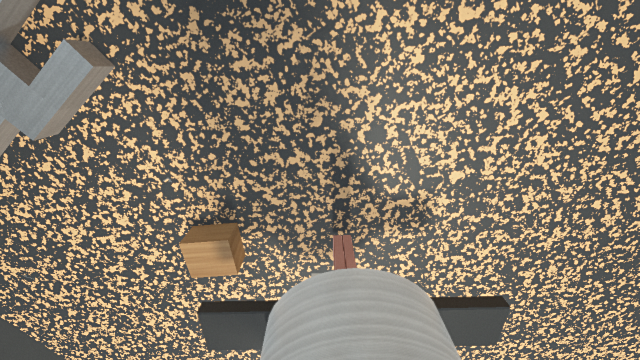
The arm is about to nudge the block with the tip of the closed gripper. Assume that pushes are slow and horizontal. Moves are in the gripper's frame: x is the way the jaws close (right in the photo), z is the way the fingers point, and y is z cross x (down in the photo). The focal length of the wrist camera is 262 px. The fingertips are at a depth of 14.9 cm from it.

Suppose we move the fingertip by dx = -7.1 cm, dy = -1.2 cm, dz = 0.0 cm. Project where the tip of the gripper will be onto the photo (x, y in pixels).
(213, 229)

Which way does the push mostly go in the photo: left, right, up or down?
left

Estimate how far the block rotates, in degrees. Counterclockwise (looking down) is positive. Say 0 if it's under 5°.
32

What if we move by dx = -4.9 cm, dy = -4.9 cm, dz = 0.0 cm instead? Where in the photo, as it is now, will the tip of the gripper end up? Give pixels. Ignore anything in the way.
(243, 165)
